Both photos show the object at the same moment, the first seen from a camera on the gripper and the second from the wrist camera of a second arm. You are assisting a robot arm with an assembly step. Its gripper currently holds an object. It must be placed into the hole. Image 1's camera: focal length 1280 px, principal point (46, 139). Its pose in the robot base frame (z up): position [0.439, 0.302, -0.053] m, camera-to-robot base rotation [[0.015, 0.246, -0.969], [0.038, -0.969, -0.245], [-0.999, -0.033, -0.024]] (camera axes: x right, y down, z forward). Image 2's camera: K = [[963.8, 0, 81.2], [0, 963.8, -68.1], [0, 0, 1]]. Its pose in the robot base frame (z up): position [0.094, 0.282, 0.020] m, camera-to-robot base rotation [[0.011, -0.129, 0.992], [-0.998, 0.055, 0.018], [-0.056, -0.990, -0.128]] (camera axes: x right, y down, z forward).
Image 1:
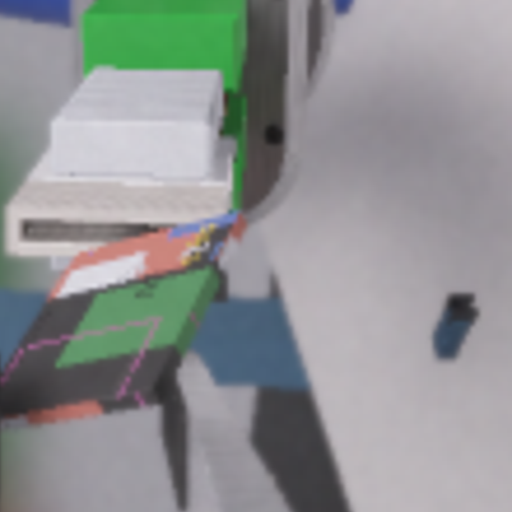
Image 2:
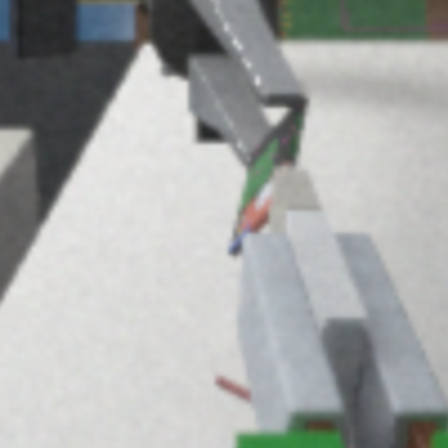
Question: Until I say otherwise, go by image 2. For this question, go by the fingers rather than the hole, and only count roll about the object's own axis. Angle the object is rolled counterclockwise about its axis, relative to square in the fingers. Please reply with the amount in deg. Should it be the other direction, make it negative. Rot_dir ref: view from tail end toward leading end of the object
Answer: 31
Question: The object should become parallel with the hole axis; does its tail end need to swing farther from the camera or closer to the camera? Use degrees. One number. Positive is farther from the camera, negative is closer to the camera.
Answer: 8
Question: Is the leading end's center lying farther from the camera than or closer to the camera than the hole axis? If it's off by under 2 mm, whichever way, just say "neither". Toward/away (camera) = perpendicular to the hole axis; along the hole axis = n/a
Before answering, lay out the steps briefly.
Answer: Image 2: leading end at (258, 227), hole at (284, 229)
Image 1: leading end at (159, 238), hole at (113, 234)
Let g be the gap along the axis, d the offset away from image 2's camera, and s the offset to the right in image 2
s ≈ -5.2 mm
In image 2 it looks 1.8 mm out along the axis: 0.6 g - 0.8 d - 0.02 s = 1.8
In image 1 it looks 5.4 mm across the axis (right is positive): 1.0 d + 0.06 s = 5.4
Solving: g = 10.4 mm, d = 5.7 mm
Answer: Farther
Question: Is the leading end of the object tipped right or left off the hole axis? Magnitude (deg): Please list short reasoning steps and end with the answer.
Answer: Leading end at (258, 227)
30 mm back along its center line: (278, 132)
If it were straight, that would be at (236, 152)
The difference has a component of 45.8 px right
At about 4.19 px/mm, that's 45.8 / 4.19 = 10.9 mm
Its tail end leans asin(10.9 / 30) = 21° that way, so its leading end points left
Answer: 21° left
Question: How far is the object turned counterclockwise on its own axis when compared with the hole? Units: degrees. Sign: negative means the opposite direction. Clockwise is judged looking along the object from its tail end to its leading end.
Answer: 25
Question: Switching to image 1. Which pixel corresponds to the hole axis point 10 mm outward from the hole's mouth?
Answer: (103, 259)
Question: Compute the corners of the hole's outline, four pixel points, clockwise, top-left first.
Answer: (20, 220), (208, 227), (207, 249), (21, 242)
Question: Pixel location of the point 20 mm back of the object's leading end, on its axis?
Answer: (101, 341)
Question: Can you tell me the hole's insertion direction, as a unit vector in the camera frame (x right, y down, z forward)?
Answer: [0.18, -0.23, 0.96]
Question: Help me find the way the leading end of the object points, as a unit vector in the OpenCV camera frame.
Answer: [0.39, -0.51, 0.77]
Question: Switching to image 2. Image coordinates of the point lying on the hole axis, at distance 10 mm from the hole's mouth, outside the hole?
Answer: (275, 200)
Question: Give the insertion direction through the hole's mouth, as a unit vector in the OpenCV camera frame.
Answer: [0.00, 0.32, -0.95]
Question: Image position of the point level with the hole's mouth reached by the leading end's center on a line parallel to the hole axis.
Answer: (267, 259)
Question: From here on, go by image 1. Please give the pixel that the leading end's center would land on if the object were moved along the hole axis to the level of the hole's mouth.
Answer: (166, 213)
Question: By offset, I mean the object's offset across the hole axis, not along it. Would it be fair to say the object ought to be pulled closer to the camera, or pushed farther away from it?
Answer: pushed
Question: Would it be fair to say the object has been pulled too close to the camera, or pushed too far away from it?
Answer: pulled
